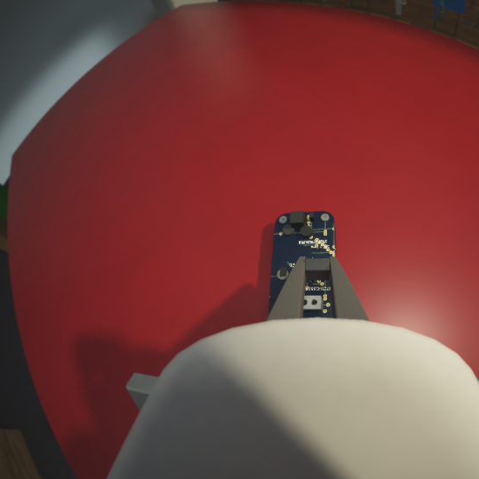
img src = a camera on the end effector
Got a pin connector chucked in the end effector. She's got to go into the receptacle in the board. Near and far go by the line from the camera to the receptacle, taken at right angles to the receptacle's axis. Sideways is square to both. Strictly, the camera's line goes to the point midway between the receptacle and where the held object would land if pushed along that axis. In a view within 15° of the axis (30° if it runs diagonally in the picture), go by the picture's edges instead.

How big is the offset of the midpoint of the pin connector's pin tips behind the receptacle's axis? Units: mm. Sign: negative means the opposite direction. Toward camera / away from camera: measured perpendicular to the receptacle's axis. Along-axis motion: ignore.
+8

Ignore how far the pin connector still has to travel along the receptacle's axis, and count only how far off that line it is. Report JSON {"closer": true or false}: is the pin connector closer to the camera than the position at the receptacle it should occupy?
{"closer": false}

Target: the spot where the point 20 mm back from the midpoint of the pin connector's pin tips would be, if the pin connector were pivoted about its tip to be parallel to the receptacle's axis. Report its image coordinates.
[312, 267]

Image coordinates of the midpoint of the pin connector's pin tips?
[317, 280]

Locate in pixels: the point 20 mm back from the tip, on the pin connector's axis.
[317, 266]

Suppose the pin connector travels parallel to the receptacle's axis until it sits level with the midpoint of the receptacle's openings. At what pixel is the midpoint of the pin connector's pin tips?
[317, 280]

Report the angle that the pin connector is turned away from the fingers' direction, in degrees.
45°

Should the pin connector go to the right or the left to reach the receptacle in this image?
The left

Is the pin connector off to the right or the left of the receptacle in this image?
The right

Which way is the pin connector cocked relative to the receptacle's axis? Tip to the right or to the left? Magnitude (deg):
Left, 7°

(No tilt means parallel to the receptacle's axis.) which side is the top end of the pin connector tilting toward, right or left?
right

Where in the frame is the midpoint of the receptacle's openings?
[309, 302]

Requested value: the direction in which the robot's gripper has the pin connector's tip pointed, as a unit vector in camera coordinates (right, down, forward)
[0.03, 0.38, 0.93]
